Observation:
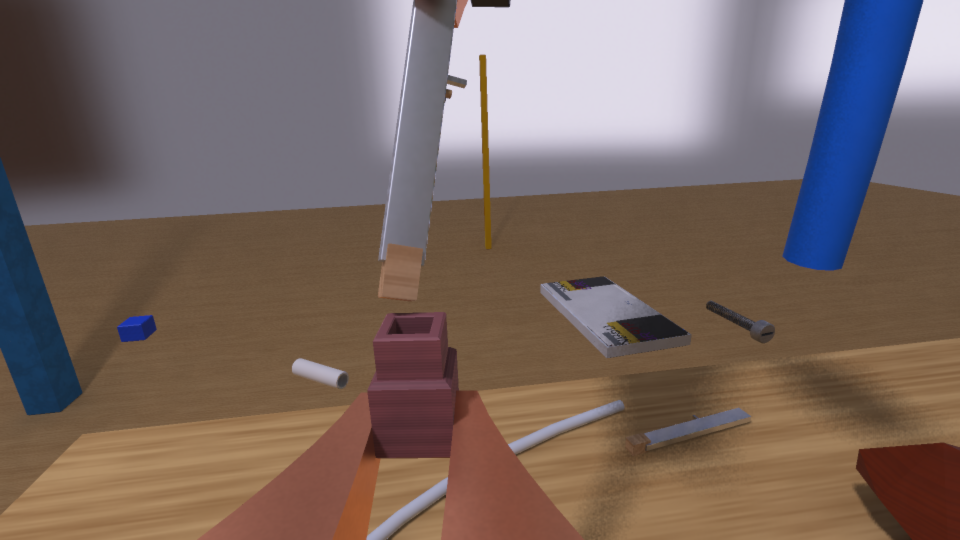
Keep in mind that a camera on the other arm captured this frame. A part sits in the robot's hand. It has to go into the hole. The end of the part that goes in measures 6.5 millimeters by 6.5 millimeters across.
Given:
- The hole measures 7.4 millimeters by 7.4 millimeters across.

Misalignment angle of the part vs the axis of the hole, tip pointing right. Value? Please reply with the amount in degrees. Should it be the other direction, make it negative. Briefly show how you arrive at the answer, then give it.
Tip at [396, 299]
50 mm back along its center line: [428, 55]
If it were straight, that would be at [368, 5]
The difference has a component of 59.3 px right
At about 5.57 px/mm, that's 59.3 / 5.57 = 10.6 mm
Its back end leans asin(10.6 / 50) = 12° that way, so its tip points left
So: -12

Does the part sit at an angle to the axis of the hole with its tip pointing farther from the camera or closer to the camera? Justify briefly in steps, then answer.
If it were straight, the part would be seen about 69° from end-on
It's seen about 92° from end-on
Its back end leans 92 - 69 = 23° farther from the camera, so its tip points closer to the camera
So: closer

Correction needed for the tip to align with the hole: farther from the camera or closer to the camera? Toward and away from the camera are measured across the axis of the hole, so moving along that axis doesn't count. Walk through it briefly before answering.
Tip at [396, 299], hole at [411, 324]
Gap along the axis ≈ 2.8 mm
Pushed straight in, it lands at [397, 312]
Its miss has a component of 13.3 px farther from the camera
Scale that way ≈ 2.12 px/mm
Offset = 13.3 / 2.12 = 6.3 mm
So: closer

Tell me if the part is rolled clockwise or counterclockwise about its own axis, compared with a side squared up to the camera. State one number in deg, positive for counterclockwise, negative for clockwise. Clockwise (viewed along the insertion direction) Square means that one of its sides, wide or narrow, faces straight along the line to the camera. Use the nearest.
+9

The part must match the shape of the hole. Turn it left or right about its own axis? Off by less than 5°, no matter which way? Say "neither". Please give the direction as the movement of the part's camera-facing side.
left

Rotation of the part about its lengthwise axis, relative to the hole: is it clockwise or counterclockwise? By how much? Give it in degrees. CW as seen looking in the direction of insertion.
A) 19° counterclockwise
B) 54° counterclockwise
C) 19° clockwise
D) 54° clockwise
A
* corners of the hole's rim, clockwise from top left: [395, 316], [434, 315], [429, 332], [387, 333]
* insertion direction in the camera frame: [0.03, 0.95, 0.31]
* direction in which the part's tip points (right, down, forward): [-0.11, 0.99, -0.12]
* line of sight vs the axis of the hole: 66°
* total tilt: 26°
